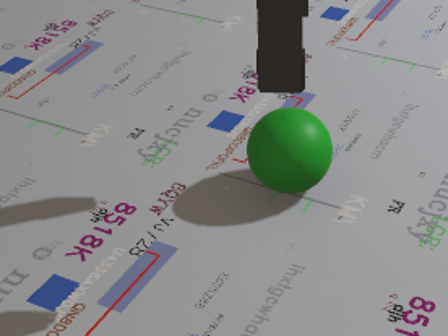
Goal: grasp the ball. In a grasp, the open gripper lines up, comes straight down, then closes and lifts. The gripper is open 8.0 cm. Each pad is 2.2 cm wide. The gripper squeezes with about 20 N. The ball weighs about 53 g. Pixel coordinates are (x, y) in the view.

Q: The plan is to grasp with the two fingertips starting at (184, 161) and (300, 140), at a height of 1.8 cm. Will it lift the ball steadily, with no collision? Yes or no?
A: No
